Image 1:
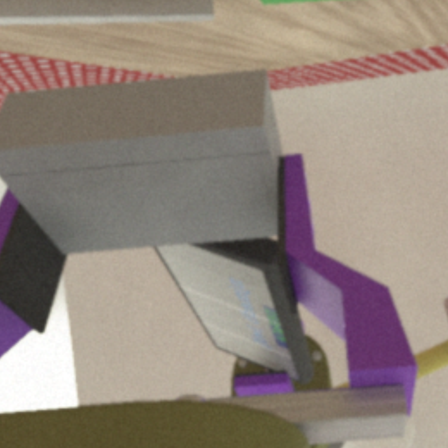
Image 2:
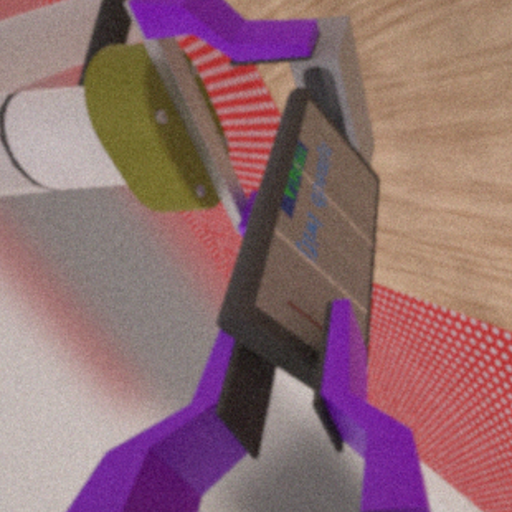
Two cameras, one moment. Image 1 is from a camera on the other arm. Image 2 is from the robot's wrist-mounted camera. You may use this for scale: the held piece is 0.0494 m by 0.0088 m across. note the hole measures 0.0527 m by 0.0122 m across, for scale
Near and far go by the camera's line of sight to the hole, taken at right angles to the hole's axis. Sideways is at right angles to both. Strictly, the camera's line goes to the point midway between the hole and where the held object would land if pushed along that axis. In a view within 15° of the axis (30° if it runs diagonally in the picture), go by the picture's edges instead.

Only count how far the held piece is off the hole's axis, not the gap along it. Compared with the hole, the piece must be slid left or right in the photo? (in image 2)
Left
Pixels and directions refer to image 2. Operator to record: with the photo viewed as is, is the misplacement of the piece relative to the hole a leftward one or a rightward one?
Rightward
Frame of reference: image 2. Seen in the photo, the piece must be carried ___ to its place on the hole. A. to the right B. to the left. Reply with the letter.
B
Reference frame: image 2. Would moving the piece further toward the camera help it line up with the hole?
No
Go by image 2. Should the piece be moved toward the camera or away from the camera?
away from the camera
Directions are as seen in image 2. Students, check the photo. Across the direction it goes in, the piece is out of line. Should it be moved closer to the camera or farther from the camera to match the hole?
Farther
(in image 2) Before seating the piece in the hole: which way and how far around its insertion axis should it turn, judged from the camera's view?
clockwise 26°
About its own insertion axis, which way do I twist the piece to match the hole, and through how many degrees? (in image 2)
Clockwise, through 26 degrees.
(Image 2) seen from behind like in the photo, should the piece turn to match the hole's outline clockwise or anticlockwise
clockwise
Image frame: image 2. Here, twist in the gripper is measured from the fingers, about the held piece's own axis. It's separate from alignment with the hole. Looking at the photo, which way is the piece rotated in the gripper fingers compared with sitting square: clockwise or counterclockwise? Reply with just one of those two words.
counterclockwise
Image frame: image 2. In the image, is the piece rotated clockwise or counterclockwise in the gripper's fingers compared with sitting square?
counterclockwise
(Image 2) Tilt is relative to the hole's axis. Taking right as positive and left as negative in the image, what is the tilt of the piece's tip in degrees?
-2°
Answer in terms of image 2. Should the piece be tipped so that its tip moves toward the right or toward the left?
Its tip should move toward the right.
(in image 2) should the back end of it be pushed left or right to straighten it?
left
